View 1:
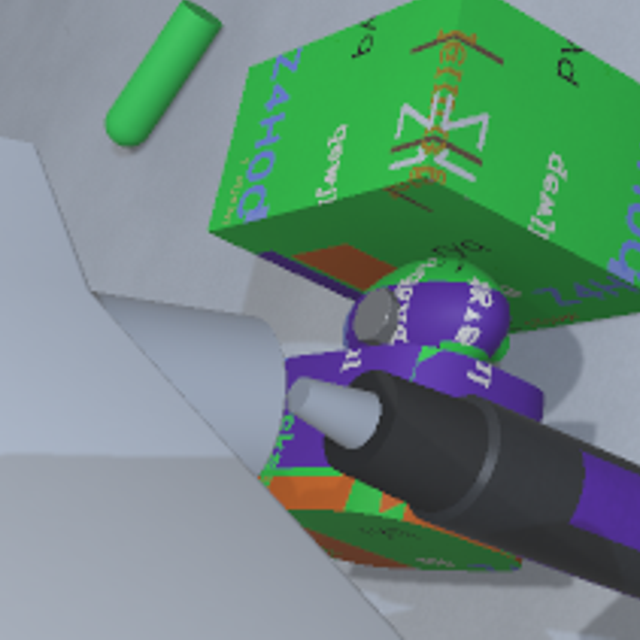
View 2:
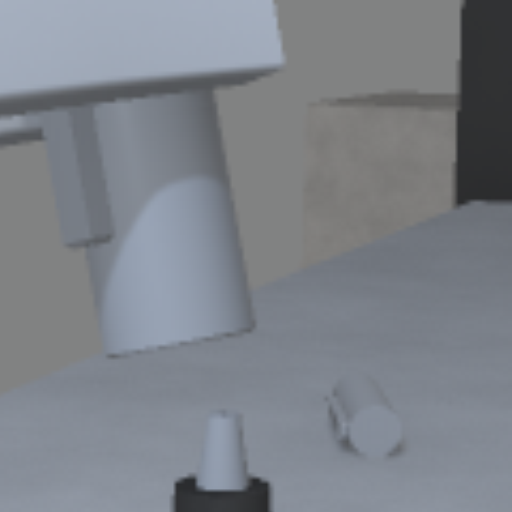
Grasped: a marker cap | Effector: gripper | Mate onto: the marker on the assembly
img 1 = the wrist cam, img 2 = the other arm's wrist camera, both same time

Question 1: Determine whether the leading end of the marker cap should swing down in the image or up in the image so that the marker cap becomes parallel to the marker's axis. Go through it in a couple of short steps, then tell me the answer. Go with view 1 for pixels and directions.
Leading end at [240, 406]
10 mm back along its center line: [114, 390]
If it were straight, that would be at [127, 358]
The difference has a component of 35.2 px down in the image
At about 14.58 px/mm, that's 35.2 / 14.58 = 2.4 mm
Its rear end leans asin(2.4 / 10) = 14° that way, so its leading end points up in the image
Answer: Down

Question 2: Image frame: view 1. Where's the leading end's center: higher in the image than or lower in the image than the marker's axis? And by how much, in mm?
2.4 mm lower

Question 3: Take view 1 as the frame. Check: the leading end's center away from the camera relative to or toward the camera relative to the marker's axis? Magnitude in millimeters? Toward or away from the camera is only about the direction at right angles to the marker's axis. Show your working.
View 1: leading end at [240, 406], marker at [298, 394]
View 2: leading end at [180, 344], marker at [223, 413]
Let g be the gap along the axis, d the offset away from view 1's camera, and s the offset downward in view 1
s ≈ 2.4 mm
In view 1 it looks 3.4 mm out along the axis: 0.84 g + 0.55 d - 0.01 s = 3.4
In view 2 it looks -3.8 mm across the axis (right is positive): 0.47 d - 0.88 s = -3.8
Solving: g = 6.4 mm, d = -3.6 mm
Answer: 3.6 mm toward
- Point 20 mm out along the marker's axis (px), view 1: [79, 298]
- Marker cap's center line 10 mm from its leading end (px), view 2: [159, 228]
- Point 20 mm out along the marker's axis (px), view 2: [228, 181]
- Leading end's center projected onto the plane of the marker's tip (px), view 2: [179, 417]
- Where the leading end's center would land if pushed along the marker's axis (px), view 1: [307, 434]

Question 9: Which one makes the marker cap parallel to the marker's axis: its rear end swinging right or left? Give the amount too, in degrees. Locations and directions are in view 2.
11 degrees right

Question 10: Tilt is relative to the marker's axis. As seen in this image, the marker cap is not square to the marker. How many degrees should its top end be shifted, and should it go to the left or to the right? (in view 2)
11 degrees, to the right
